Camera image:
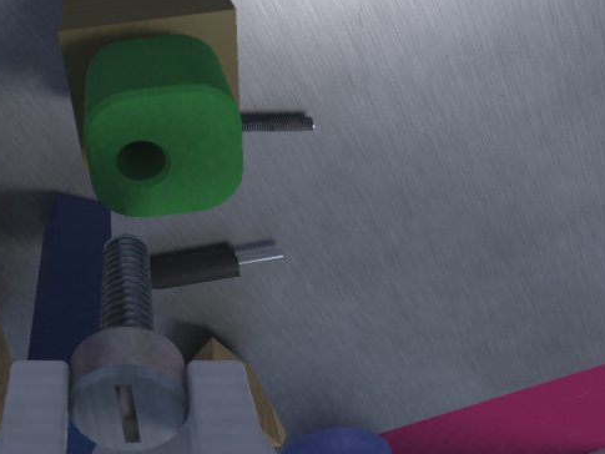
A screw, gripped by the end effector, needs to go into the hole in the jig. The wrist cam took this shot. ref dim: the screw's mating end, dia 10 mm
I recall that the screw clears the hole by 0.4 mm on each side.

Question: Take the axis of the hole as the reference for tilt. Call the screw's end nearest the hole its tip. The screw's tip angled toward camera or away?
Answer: away

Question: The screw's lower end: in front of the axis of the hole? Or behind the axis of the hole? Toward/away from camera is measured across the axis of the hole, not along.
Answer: behind

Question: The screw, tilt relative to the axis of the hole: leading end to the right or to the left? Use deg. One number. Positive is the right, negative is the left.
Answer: 1.4

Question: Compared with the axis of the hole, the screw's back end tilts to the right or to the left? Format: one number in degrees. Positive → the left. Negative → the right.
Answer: 1.4
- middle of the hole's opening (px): [141, 164]
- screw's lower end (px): [125, 251]
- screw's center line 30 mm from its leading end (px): [127, 392]
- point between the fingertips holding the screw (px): [127, 378]
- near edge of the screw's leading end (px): [124, 233]
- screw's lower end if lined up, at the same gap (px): [144, 193]
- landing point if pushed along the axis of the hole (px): [124, 219]
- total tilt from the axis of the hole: 5.0°
